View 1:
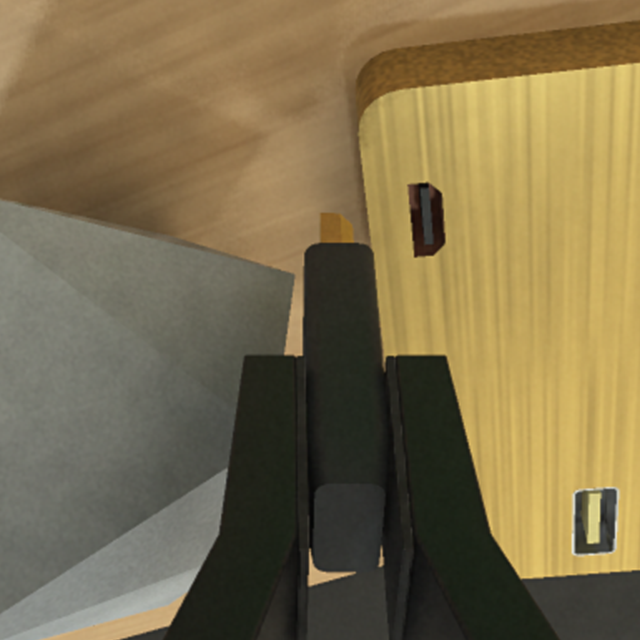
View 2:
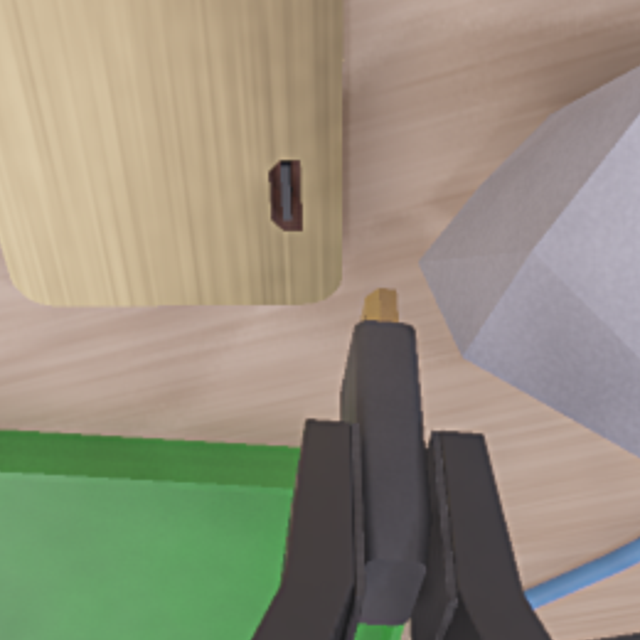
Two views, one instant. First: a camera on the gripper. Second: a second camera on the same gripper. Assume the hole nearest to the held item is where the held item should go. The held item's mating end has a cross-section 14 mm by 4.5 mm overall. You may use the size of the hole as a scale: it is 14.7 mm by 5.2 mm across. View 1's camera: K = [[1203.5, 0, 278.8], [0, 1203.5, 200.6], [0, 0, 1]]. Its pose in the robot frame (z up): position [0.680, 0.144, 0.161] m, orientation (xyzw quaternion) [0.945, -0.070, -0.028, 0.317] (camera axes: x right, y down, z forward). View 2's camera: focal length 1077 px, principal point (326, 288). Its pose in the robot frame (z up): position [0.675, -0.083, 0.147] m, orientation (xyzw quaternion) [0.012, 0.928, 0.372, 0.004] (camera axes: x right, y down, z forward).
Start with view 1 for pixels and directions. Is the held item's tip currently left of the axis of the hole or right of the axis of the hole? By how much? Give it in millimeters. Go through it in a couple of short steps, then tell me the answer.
Leading end at (335, 251), hole at (427, 220)
Gap along the axis ≈ 17.8 mm
Pushed straight in, it lands at (331, 177)
Its miss has a component of 90.9 px left
Scale that way ≈ 6.5 px/mm
Offset = 90.9 / 6.5 = 14.0 mm
Final answer: Left, 14.0 mm

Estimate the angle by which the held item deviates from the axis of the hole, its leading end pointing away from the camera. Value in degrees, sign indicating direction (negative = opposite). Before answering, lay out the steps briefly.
Leading end at (335, 251)
30 mm back along its center line: (342, 409)
If it were straight, that would be at (342, 409)
The difference has a component of 0.0 px towards the camera
At about 5.75 px/mm, that's 0.0 / 5.75 = 0.0 mm
Its back end leans asin(0.0 / 30) = 0° that way
Final answer: 0

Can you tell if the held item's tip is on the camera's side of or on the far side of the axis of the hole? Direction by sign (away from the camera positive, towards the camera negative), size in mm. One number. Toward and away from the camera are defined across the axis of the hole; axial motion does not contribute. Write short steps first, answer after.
View 1: leading end at (335, 251), hole at (427, 220)
View 2: leading end at (374, 319), hole at (285, 196)
Let g be the gap along the axis, d the offset away from view 1's camera, and s the offset to the right in view 1
s ≈ -14.0 mm
In view 1 it looks 2.5 mm out along the axis: 0.62 g + 0.78 d + 0.05 s = 2.5
In view 2 it looks 18.3 mm out along the axis: 0.63 g - 0.78 d + 0.05 s = 18.3
Solving: g = 17.8 mm, d = -10.0 mm
Final answer: -10.0

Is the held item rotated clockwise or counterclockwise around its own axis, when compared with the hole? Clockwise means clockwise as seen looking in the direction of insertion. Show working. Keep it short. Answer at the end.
Across its leading end, its midline runs from (319, 251) to (351, 251)
Matched to the hole, that would run from (319, 253) to (351, 249)
So it's rolled about 8° clockwise
Final answer: Clockwise

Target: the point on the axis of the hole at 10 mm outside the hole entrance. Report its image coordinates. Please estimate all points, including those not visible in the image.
(433, 261)

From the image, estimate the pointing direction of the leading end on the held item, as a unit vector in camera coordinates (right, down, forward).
[0.01, -0.60, 0.80]

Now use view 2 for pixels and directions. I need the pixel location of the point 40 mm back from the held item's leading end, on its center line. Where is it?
(384, 540)

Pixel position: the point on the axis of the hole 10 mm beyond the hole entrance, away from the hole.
(284, 237)

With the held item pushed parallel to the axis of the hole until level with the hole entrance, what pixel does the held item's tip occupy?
(371, 243)

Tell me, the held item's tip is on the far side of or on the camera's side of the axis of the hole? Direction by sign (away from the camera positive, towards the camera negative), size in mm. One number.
10.1

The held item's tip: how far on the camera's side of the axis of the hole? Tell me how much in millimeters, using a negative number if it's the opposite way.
-10.1
